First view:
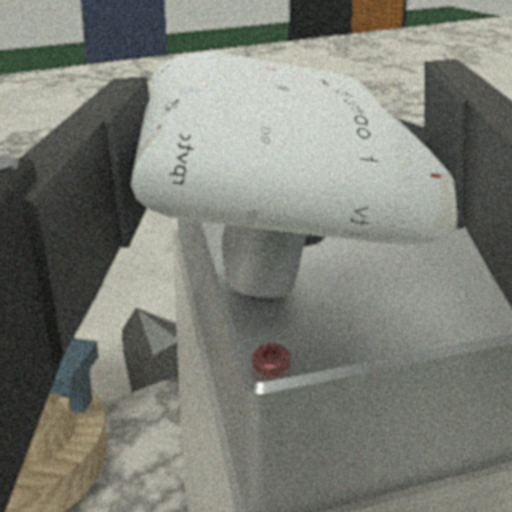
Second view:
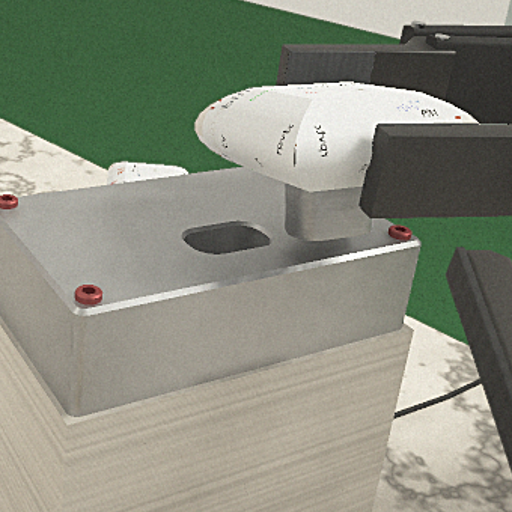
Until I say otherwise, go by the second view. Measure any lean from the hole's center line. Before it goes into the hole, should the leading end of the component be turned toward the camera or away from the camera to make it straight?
away

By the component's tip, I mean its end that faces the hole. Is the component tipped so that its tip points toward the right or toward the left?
Its tip points toward the right.

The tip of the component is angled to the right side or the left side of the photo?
It is angled to the right side.

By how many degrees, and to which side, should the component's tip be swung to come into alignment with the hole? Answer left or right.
7 degrees, left

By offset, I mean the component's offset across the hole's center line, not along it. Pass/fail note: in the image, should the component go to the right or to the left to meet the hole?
To the left

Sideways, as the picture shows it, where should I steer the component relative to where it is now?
Further left
